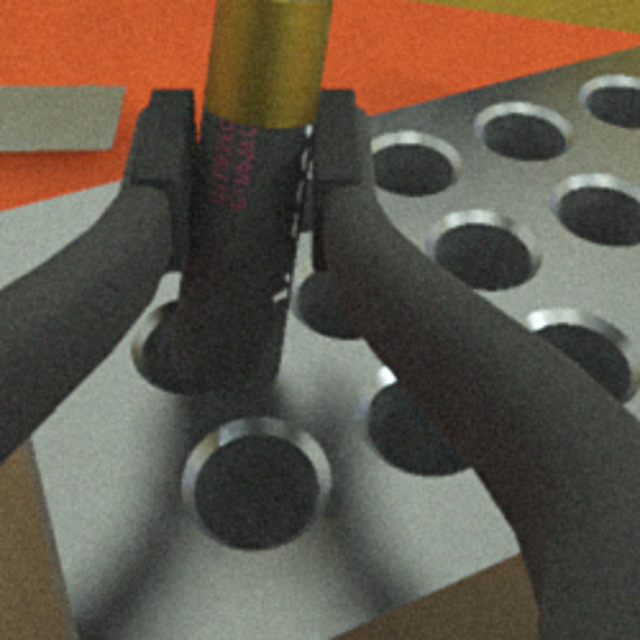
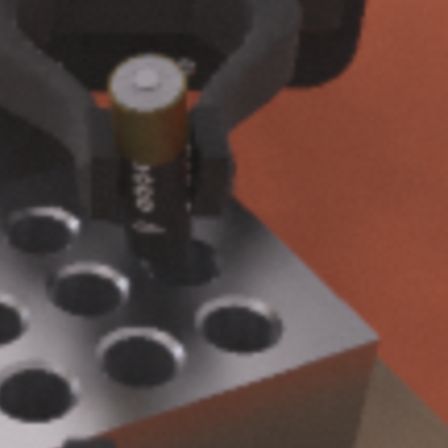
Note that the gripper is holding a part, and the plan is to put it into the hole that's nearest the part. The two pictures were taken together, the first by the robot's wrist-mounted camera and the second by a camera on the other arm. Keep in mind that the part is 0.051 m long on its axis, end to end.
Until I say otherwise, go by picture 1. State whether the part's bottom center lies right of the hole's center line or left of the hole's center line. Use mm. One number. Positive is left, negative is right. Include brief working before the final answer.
Bottom at [224, 363], hole at [196, 342]
Gap along the axis ≈ 2.3 mm
Pushed straight in, it lands at [225, 376]
Its miss has a component of 27.5 px right
Scale that way ≈ 7.6 px/mm
Offset = 27.5 / 7.6 = 3.6 mm
So: -3.6
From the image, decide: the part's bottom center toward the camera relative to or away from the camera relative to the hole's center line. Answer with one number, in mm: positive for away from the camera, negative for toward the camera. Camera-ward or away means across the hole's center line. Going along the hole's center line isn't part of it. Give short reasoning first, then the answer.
Picture 1: bottom at [224, 363], hole at [196, 342]
Picture 2: bottom at [159, 236], hole at [181, 260]
Let g be the gap along the axis, d the offset away from picture 1's camera, and s the offset to the right in picture 1
s ≈ 3.6 mm
In picture 1 it looks -2.9 mm out along the axis: 0.69 g + 0.72 d - 0.01 s = -2.9
In picture 2 it looks 4.7 mm out along the axis: 0.79 g - 0.59 d - 0.19 s = 4.7
Solving: g = 2.2 mm, d = -6.1 mm
So: -6.1
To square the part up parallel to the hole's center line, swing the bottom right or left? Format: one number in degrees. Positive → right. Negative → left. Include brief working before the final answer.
Bottom at [224, 363]
30 mm back along its center line: [255, 142]
If it were straight, that would be at [216, 177]
The difference has a component of 43.7 px right
At about 8.3 px/mm, that's 43.7 / 8.3 = 5.3 mm
Its top leans asin(5.3 / 30) = 10° that way, so its bottom points left
So: 10
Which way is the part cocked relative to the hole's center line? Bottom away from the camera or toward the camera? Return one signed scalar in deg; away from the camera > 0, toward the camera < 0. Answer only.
-16
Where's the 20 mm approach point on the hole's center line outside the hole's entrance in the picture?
[188, 226]
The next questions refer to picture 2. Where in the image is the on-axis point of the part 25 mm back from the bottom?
[153, 166]
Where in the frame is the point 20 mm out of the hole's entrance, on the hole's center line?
[189, 184]
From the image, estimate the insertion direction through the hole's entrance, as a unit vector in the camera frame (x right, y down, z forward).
[0.02, 0.78, 0.63]
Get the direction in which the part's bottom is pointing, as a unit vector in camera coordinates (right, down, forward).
[0.16, 0.54, 0.82]
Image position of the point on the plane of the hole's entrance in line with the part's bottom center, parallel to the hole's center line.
[158, 245]
